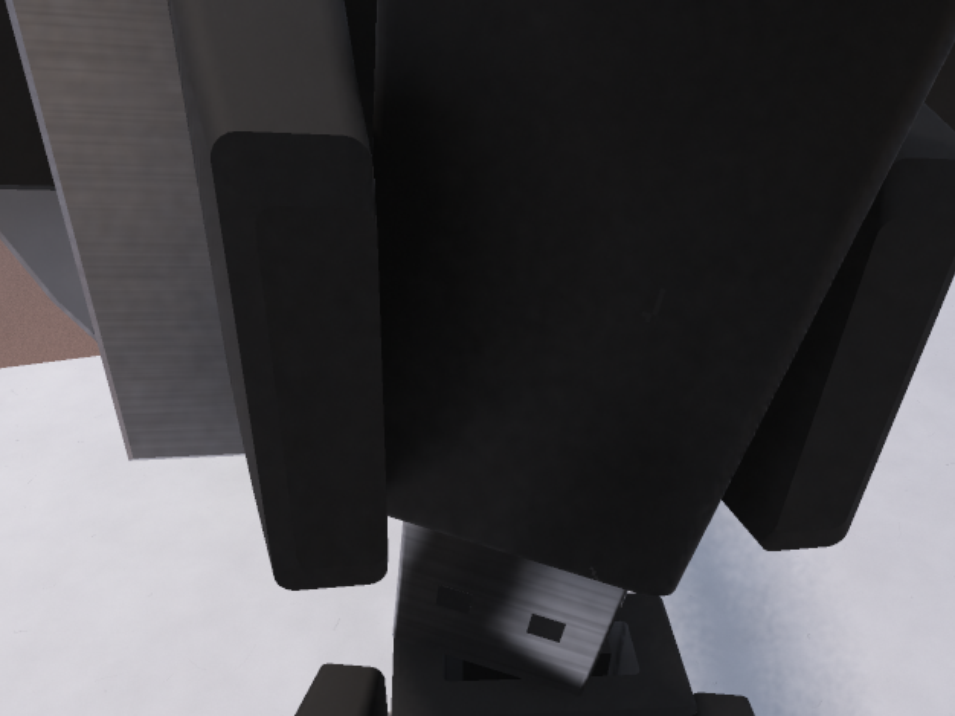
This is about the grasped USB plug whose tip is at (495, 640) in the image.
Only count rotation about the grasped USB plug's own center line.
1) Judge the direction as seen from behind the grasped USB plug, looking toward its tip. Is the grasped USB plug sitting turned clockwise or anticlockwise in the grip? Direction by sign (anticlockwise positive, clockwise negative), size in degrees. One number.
-25

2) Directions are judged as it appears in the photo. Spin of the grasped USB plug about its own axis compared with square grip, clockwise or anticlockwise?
Clockwise

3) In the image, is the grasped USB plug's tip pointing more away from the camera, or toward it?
Away

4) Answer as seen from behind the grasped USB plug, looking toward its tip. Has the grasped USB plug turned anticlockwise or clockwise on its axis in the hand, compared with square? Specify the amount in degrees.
Clockwise, 25°

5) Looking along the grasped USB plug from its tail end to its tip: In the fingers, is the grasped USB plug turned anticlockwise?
No
